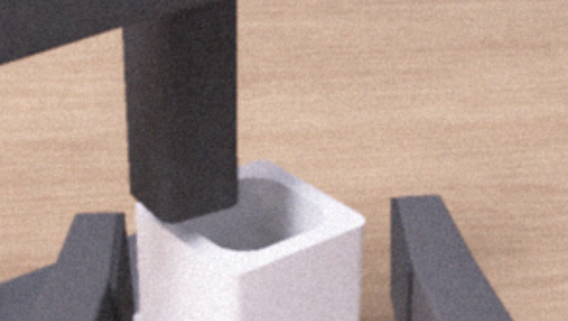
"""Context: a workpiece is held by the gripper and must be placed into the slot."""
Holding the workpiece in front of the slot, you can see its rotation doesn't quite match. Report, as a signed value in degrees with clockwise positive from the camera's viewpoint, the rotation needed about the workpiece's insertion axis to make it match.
-7 degrees

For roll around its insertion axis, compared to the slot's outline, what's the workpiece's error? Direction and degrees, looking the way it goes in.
Clockwise 7°

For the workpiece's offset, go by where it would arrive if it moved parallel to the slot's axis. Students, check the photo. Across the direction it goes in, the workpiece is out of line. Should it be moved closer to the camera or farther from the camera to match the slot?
Farther

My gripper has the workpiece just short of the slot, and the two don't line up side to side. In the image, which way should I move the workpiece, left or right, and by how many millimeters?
Right, 11 mm

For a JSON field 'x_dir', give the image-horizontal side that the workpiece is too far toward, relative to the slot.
left
